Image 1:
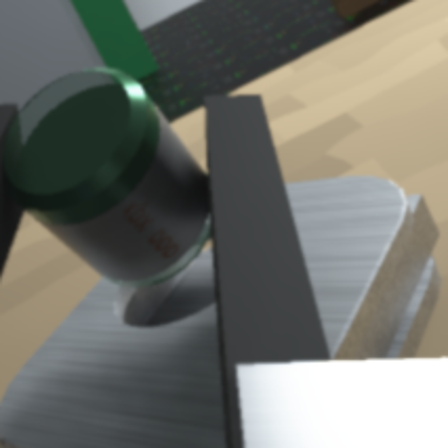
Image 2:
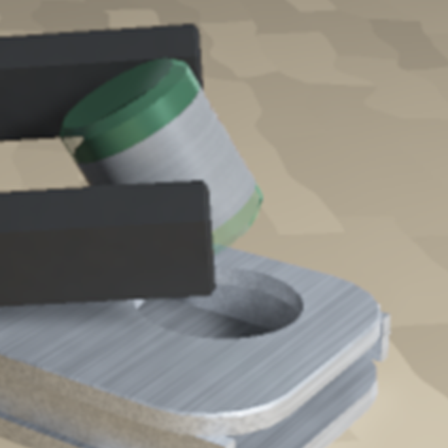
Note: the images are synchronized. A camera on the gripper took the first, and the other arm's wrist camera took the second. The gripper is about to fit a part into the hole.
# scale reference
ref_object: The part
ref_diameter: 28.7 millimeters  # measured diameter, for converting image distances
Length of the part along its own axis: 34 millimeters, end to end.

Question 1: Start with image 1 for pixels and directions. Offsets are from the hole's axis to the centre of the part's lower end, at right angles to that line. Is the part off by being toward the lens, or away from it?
Toward the lens, 3 mm.
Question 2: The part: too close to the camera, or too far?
Too close
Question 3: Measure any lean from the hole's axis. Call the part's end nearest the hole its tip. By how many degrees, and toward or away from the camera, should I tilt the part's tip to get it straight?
29 degrees, toward the camera.
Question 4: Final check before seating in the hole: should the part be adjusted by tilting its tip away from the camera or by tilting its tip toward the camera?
It should be adjusted by tilting its tip 29° toward the camera.
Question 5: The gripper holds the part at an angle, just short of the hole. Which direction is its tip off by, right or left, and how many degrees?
Right, 9 degrees
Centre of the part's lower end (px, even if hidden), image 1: [153, 223]
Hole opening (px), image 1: [186, 270]
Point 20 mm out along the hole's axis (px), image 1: [142, 190]
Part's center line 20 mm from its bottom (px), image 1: [106, 172]
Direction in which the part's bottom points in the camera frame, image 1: [0.42, 0.60, 0.68]
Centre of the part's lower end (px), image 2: [204, 236]
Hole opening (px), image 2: [218, 300]
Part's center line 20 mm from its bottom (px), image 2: [154, 153]
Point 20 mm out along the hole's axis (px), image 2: [221, 208]
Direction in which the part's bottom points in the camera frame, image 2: [0.51, 0.84, 0.20]
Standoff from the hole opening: 14 mm
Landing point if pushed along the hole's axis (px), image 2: [202, 299]
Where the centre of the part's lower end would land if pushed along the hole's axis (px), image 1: [184, 279]
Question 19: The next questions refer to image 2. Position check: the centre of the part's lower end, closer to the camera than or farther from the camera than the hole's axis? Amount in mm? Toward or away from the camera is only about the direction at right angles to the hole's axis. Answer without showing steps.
0 mm
